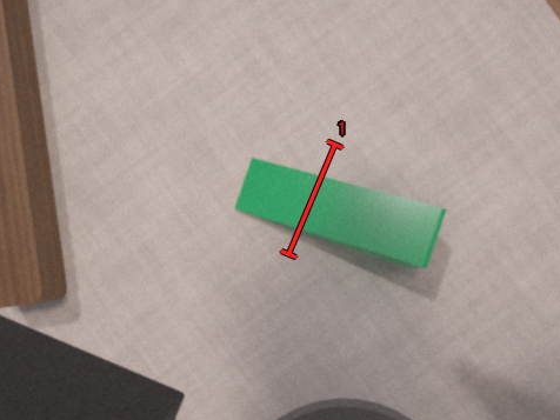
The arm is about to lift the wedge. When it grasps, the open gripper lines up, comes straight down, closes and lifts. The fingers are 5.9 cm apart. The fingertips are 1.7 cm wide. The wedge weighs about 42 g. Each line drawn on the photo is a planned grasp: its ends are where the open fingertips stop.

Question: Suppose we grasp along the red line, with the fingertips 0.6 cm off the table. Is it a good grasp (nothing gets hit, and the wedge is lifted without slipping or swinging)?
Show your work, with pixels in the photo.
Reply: Open fingertips: (288, 254) and (334, 144)
Way in: clear.
The fingers overlap it by 1.2 cm from their tips.
Width at the pads: 2.7 cm
Once gripped, the pads press on it head-on.
Weight: about 42 g
Center of mass: (357, 219), 2.4 cm horizontally from the middle of where it's gripped
The pads can hold that.
Answer: Yes
